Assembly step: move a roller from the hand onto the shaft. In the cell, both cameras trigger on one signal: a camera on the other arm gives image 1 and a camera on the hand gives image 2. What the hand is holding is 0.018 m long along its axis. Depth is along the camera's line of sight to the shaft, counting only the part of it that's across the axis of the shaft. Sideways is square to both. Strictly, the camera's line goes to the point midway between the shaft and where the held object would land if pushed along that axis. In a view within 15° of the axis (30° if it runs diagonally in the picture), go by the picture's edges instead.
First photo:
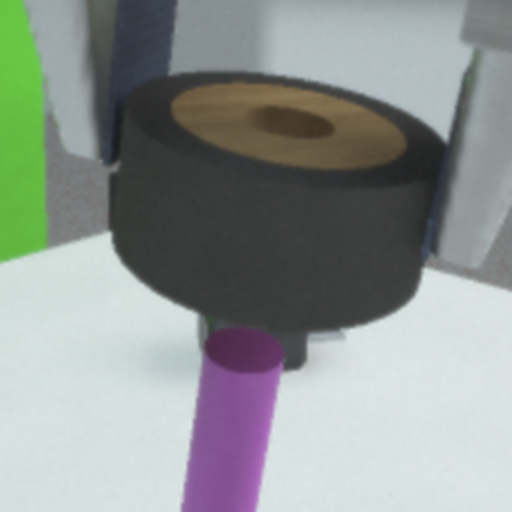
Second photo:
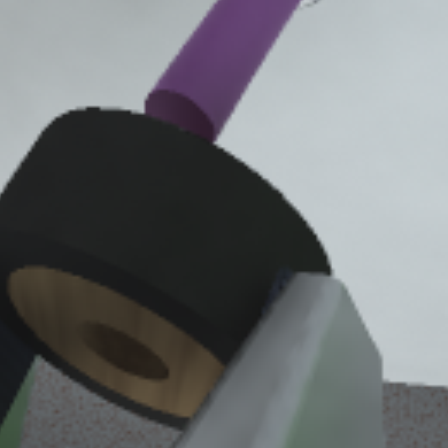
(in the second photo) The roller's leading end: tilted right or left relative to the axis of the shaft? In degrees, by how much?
Left, 1°
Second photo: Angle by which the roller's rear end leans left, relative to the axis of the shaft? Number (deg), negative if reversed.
-1
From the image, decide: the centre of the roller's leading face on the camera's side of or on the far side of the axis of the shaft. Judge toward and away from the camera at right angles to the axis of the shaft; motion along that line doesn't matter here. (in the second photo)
Far side
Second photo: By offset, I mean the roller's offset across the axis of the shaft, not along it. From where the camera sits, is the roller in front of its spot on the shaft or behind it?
behind
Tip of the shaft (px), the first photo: [244, 349]
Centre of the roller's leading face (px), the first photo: [267, 252]
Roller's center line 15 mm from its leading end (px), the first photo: [286, 141]
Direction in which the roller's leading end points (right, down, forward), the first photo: [-0.17, 0.92, 0.35]
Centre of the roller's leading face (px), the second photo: [180, 227]
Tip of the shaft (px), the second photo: [179, 122]
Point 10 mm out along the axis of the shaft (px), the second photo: [142, 182]
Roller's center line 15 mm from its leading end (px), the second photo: [130, 332]
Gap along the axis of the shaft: 9.4 mm
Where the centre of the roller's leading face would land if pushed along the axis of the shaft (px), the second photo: [210, 170]
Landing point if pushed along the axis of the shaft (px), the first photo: [257, 316]
